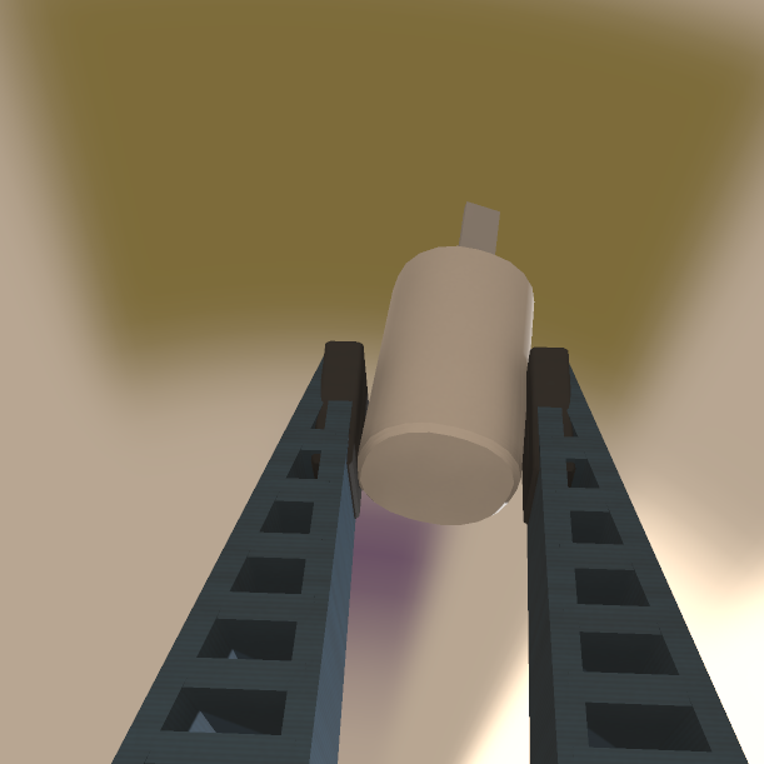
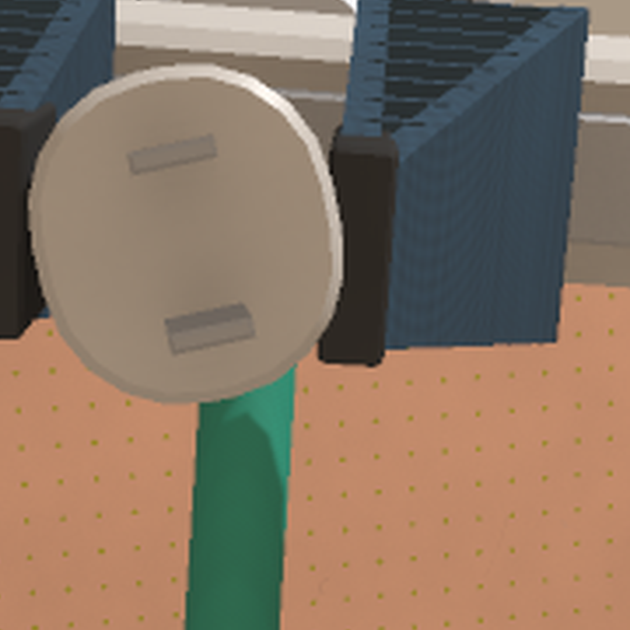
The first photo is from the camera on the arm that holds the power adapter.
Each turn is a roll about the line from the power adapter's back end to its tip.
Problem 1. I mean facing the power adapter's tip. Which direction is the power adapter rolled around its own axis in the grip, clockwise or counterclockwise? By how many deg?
Counterclockwise, 16°
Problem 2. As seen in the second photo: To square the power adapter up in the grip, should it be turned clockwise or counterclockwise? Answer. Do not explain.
Clockwise
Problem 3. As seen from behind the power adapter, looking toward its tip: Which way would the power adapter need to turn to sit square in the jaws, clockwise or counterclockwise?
Counterclockwise
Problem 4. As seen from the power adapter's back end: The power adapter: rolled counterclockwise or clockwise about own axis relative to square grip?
Clockwise
